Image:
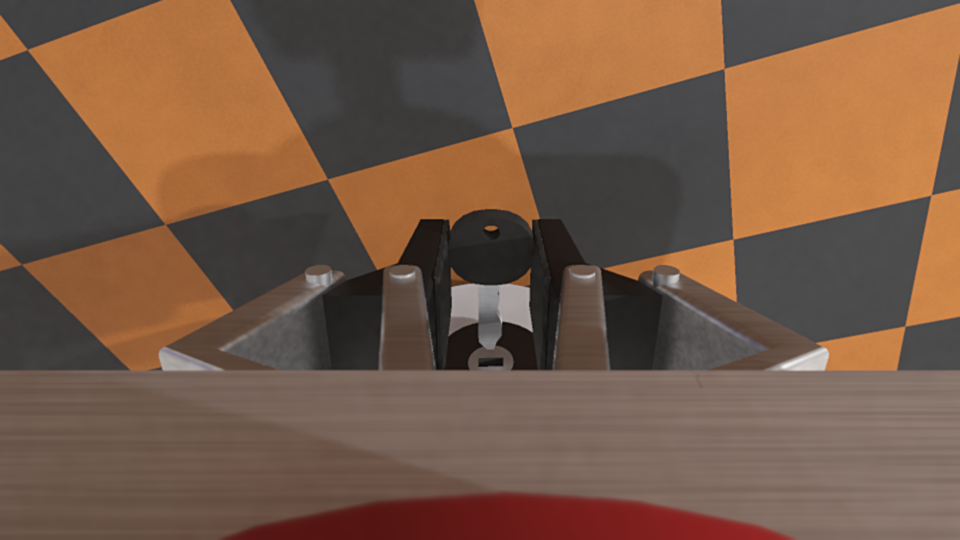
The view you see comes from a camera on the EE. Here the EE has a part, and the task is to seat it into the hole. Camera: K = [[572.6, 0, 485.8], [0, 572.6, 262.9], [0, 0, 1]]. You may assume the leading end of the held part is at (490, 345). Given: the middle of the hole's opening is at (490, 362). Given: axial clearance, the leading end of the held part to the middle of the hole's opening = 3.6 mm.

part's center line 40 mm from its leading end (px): (491, 225)
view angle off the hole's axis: 42.0°
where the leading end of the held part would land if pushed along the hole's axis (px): (491, 354)
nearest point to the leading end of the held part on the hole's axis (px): (490, 353)

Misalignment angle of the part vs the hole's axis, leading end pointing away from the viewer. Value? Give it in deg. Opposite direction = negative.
2.3

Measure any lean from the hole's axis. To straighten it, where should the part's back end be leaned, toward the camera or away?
It should be leaned away from the camera.

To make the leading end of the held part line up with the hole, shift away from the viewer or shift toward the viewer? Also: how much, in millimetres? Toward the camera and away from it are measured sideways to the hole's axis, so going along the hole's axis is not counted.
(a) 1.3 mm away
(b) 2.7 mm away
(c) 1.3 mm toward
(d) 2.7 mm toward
d
